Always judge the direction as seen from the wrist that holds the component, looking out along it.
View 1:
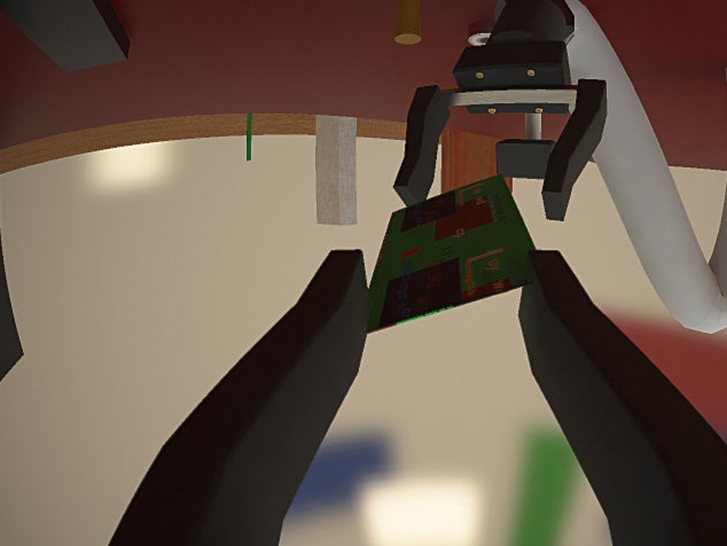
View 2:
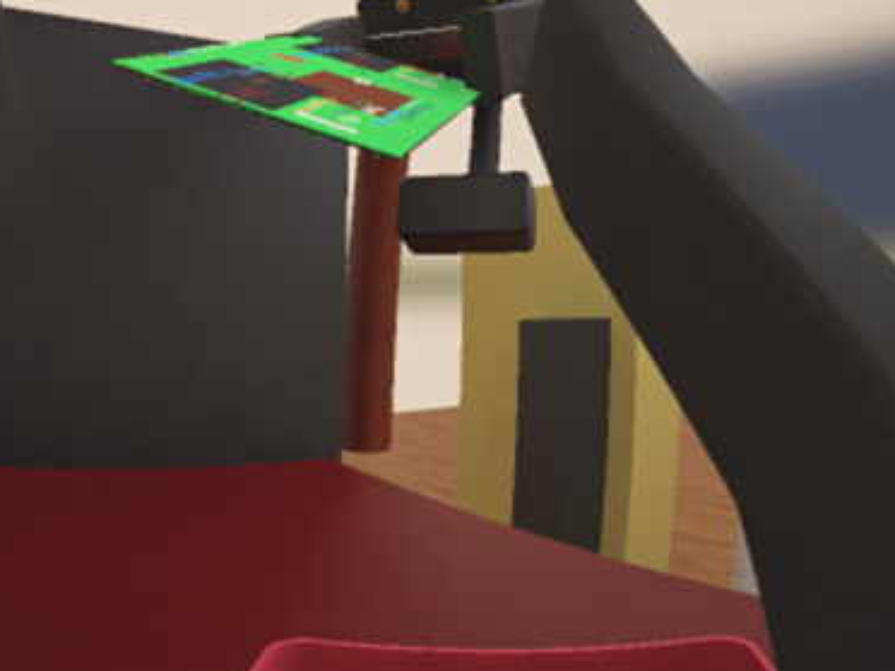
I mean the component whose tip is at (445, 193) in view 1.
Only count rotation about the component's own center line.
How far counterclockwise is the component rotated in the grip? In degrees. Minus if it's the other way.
21
